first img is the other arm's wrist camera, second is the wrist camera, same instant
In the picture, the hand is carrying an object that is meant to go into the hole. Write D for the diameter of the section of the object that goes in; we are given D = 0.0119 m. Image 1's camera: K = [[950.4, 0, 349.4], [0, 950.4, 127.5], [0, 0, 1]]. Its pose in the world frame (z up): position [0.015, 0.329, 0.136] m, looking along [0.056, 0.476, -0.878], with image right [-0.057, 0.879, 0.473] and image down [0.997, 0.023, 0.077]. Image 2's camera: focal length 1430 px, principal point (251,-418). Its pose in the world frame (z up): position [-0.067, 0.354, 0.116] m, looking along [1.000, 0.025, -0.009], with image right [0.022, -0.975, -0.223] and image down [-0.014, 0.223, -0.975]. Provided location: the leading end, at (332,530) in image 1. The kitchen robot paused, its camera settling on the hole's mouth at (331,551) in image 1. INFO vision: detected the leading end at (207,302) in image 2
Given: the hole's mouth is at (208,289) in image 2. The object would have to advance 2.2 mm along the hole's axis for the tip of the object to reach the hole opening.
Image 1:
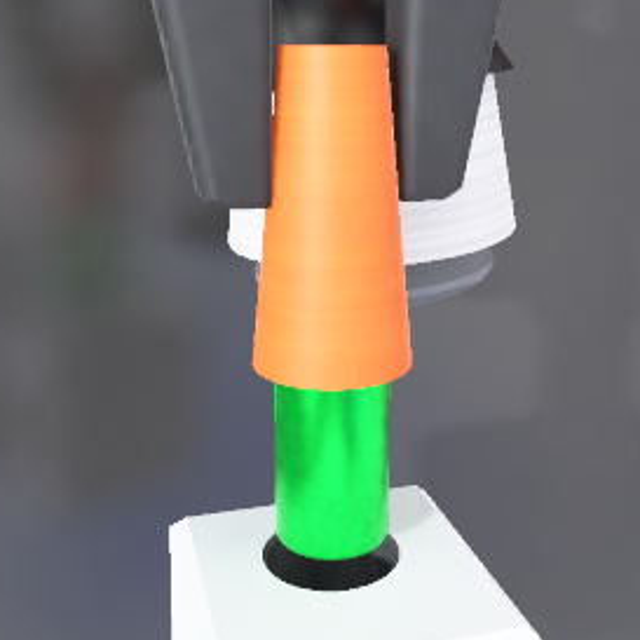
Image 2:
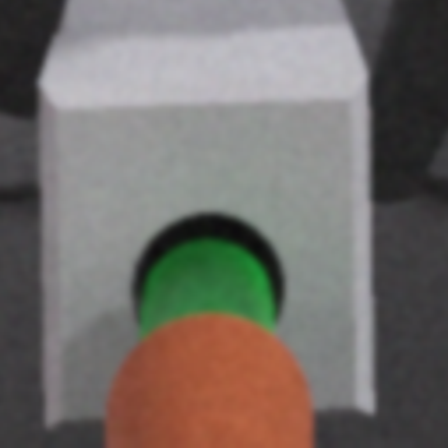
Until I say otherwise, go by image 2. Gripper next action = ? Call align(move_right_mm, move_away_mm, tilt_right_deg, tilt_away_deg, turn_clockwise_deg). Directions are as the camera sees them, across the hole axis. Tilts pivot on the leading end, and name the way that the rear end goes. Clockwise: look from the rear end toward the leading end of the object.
align(0.2, -0.1, 0, 0, 0)
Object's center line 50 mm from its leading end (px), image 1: (332,51)
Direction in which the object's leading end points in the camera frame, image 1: [0.00, 1.00, 0.09]
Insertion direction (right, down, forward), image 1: [0.00, 1.00, 0.09]
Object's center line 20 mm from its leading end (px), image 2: (209,431)
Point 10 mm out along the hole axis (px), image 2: (209,345)
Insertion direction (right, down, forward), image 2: [-0.04, 0.01, 1.00]
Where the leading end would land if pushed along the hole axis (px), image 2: (206,290)
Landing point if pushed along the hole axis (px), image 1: (332,550)
